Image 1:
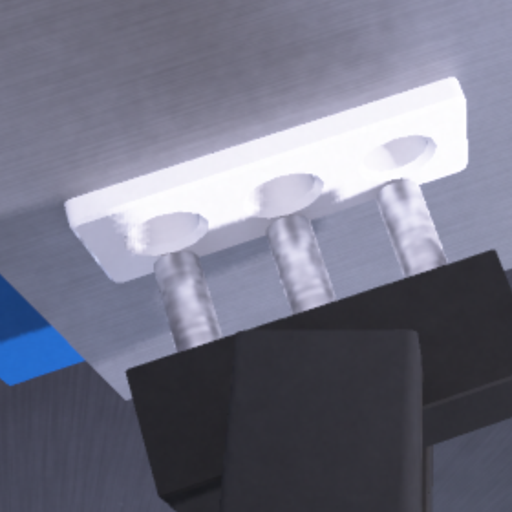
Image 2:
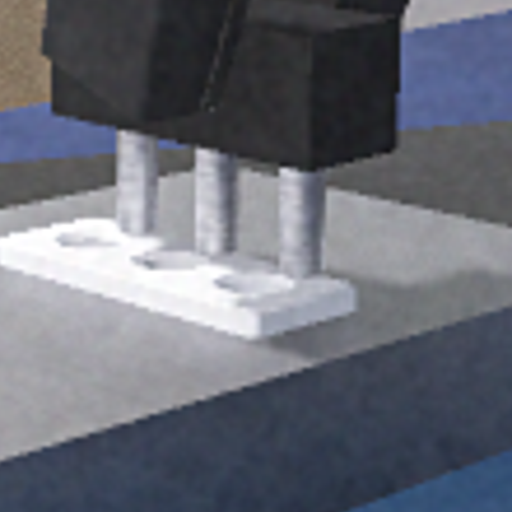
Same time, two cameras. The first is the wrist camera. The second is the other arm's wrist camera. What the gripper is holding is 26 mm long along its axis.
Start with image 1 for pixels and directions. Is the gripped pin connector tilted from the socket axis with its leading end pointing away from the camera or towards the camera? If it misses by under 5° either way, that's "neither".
neither
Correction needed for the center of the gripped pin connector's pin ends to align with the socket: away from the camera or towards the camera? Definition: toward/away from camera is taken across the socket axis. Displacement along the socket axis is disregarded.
Towards
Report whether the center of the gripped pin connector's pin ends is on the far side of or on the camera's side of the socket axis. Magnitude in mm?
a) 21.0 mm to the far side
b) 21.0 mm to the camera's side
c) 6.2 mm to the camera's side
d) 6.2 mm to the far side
d
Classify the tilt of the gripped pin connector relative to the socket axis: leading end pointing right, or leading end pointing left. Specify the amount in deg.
Right, 1°
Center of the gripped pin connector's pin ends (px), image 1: (287, 227)
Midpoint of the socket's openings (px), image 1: (283, 195)
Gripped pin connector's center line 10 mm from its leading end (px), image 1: (315, 311)
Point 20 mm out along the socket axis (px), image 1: (346, 375)
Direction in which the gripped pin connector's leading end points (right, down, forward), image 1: [-0.34, -0.88, 0.34]
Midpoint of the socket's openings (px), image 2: (169, 260)
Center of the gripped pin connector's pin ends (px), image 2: (216, 248)
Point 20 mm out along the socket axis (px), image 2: (171, 67)
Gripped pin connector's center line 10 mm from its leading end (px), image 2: (217, 155)
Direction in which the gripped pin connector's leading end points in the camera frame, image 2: [0.00, 0.94, 0.33]
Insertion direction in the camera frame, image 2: [-0.01, 0.95, 0.30]
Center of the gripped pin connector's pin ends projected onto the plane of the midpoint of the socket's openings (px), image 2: (216, 251)
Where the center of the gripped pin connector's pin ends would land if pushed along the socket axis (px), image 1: (286, 224)
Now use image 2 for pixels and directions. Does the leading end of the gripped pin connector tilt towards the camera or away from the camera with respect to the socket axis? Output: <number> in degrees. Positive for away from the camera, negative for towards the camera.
1
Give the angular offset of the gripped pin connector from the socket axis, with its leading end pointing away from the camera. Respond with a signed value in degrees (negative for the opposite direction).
1
